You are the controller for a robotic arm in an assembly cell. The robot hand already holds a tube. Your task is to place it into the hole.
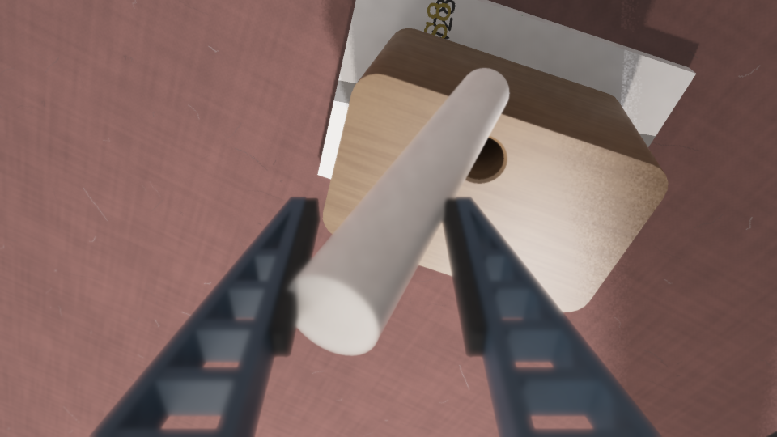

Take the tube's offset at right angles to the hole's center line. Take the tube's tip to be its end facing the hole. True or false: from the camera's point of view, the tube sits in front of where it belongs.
True
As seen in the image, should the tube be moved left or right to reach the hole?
Left
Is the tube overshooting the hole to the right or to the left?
right
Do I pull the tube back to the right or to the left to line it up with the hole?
left
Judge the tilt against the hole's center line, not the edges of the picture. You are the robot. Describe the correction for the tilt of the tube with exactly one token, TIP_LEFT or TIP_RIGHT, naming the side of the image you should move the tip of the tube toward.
TIP_LEFT
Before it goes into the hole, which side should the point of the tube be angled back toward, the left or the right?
It should be angled back toward the left.
